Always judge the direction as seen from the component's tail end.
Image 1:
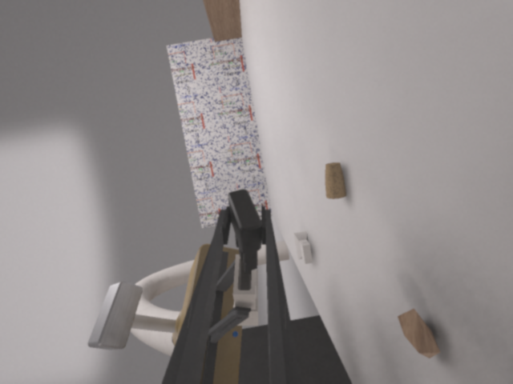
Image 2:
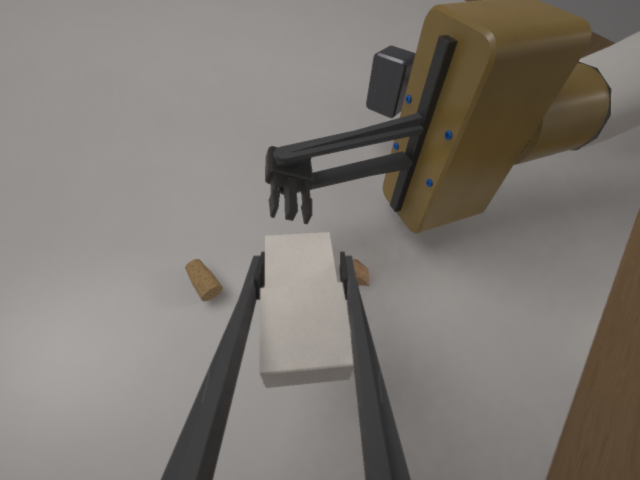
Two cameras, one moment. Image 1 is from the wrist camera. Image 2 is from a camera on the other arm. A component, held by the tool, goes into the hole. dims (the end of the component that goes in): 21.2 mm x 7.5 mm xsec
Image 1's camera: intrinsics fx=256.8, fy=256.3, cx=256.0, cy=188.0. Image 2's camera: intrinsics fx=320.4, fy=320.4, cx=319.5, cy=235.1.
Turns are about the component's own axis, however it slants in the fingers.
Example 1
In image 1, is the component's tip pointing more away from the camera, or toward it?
Away

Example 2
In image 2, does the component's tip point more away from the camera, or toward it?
Toward

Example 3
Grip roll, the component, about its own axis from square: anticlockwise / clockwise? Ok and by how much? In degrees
Anticlockwise, 19.8 degrees
